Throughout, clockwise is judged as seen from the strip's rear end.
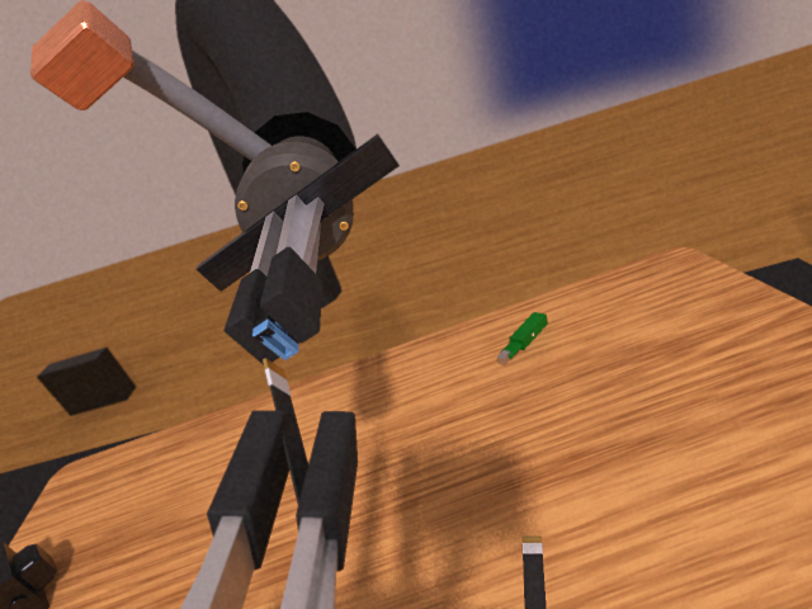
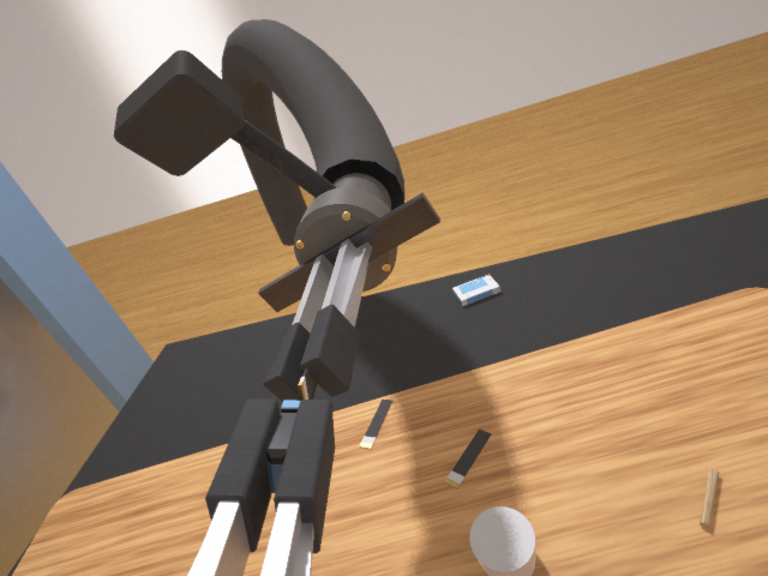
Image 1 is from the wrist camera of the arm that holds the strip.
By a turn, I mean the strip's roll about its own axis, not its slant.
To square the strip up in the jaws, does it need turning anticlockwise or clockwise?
Clockwise

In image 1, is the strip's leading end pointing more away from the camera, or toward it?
Away
